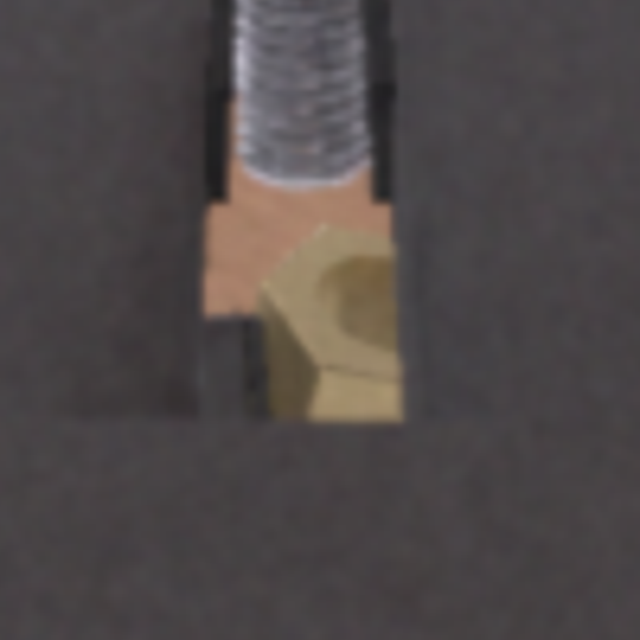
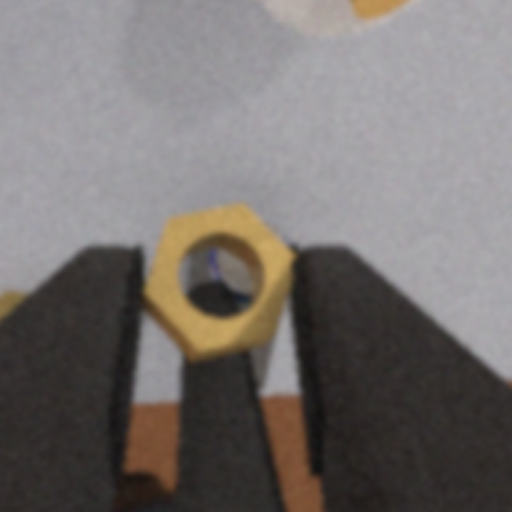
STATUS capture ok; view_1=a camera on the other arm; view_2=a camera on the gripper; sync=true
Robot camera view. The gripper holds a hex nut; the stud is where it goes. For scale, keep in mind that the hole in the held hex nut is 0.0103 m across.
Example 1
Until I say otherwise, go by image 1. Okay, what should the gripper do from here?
Tilt the hex nut's back end 12° right and 9° to the near side, pivoting on its leading end. Move the hex nut 6.0 mm left and 3.1 mm to the far side. Then push it straight on.
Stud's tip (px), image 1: (304, 159)
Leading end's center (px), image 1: (385, 302)
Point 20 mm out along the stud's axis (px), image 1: (304, 403)
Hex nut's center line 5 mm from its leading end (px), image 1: (370, 356)
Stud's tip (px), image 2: (252, 255)
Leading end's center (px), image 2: (211, 289)
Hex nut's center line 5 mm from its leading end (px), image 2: (217, 281)
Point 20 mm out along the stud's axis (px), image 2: (252, 250)
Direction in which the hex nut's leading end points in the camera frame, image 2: [-0.14, 0.32, 0.94]
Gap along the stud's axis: 9.7 mm
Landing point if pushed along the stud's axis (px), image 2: (214, 290)
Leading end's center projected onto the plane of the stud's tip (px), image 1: (387, 180)

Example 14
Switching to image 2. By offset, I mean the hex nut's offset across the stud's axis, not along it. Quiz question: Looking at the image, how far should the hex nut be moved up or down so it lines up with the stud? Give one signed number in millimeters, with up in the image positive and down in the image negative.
+4.5 mm

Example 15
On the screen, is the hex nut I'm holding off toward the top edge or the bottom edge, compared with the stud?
bottom

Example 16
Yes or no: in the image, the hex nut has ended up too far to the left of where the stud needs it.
Yes

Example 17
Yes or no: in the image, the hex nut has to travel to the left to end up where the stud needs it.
No
